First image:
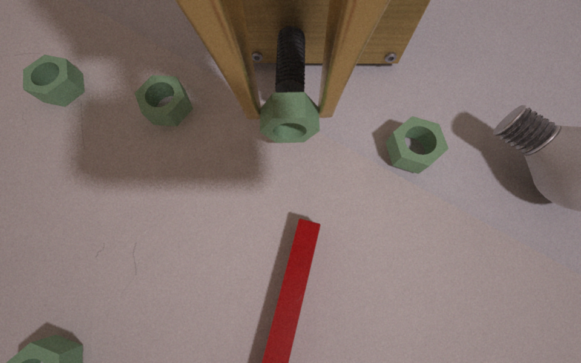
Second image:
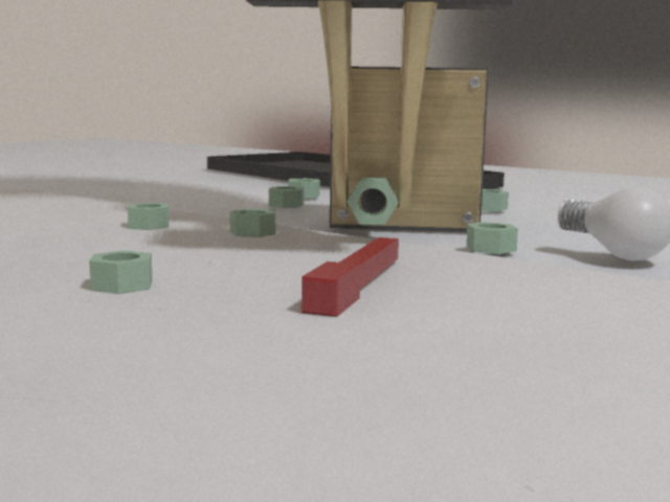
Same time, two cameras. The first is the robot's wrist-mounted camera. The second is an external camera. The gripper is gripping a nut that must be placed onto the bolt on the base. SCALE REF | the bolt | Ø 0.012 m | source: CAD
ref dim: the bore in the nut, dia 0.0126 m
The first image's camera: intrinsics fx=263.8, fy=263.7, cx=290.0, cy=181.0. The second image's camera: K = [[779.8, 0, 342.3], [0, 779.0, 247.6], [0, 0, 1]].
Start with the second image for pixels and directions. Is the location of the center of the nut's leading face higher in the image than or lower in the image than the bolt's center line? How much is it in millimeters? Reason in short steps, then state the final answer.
Leading end at (372, 199), bolt at (373, 200)
Gap along the axis ≈ 8.4 mm
Pushed straight on, it lands at (373, 196)
Its miss has a component of 3.8 px up in the image
Scale that way ≈ 2.17 px/mm
Offset = 3.8 / 2.17 = 1.8 mm
Answer: 1.8 mm higher
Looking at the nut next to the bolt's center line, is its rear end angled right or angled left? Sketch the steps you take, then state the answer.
Leading end at (372, 199)
10 mm back along its center line: (372, 202)
If it were straight, that would be at (371, 202)
The difference has a component of 0.9 px right
At about 2.3 px/mm, that's 0.9 / 2.3 = 0.4 mm
Its rear end leans asin(0.4 / 10) = 2° that way, so its leading end points left
Answer: right
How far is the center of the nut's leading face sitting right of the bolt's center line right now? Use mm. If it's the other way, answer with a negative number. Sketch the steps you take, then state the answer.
Leading end at (372, 199), bolt at (373, 200)
Gap along the axis ≈ 8.4 mm
Pushed straight on, it lands at (373, 196)
Its miss has a component of 0.2 px right
Scale that way ≈ 2.19 px/mm
Offset = 0.2 / 2.19 = 0.1 mm
Answer: 0.1
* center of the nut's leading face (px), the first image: (289, 107)
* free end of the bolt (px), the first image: (289, 91)
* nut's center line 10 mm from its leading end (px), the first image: (289, 131)
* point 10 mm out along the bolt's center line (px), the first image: (289, 113)
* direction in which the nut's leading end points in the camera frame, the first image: [-0.01, -0.96, 0.29]
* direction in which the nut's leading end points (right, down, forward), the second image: [0.04, -0.19, 0.98]
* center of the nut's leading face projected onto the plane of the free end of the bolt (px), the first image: (289, 88)
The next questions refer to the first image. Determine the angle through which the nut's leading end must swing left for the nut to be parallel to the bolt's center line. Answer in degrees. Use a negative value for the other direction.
-2
